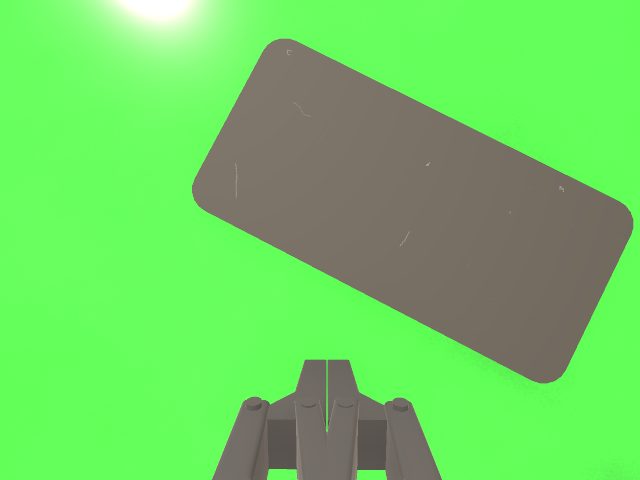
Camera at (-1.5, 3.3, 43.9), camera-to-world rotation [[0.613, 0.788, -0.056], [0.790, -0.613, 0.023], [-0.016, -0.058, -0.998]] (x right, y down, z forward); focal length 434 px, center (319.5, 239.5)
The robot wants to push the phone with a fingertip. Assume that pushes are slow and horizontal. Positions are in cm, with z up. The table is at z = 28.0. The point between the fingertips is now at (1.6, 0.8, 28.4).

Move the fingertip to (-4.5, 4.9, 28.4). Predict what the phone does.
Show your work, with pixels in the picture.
The push goes from (326, 379) to (312, 172).
In the picture, it goes mostly up.
The center of mass is at (408, 207).
The push's line passes left of the center of mass.
Pushing up, left of the center of mass, turns it clockwise.
Answer: It slides, and turns clockwise by about 30° (seen from above).

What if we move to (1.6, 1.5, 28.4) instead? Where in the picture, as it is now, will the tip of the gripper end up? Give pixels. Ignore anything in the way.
(343, 366)

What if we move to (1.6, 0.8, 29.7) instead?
(326, 390)
